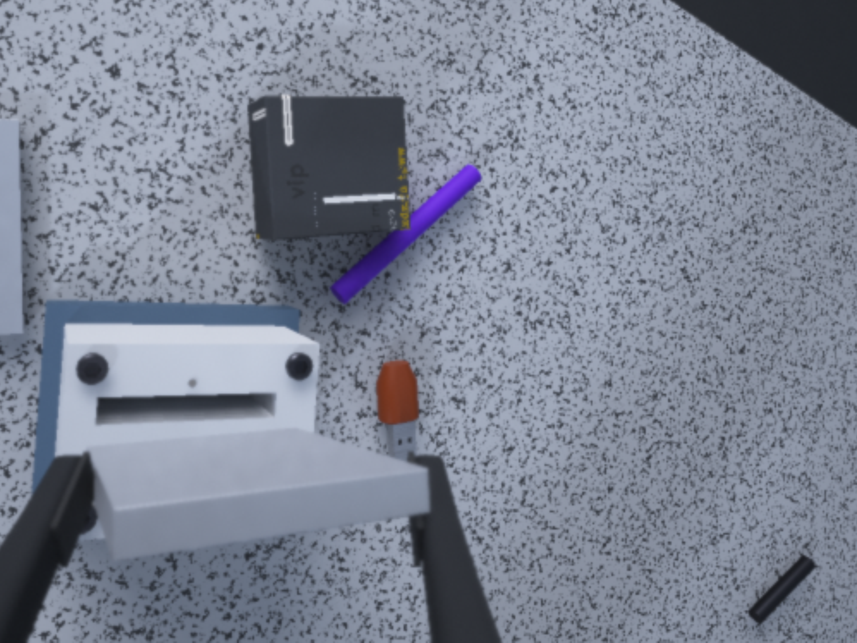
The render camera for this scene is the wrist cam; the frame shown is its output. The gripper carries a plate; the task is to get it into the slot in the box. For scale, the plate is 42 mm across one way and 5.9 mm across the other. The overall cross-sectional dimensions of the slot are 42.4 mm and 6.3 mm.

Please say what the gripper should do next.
Tilt the plate's tail end 10° toward the bottom of the picture, pivoting on its leading end. Twist it 2° clockwise, as seen from its tail end. Move the plate 3.4 mm to the right and 1.7 mm toward the top of the picture. Then slide it straight in.

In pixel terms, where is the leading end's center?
(197,451)

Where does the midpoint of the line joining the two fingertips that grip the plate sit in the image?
(250,470)

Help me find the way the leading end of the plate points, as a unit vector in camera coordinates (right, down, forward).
[-0.39, 0.17, 0.91]

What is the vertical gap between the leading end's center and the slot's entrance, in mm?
25.7

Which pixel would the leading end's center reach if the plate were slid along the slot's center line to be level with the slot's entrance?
(175,416)

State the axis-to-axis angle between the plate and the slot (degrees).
10
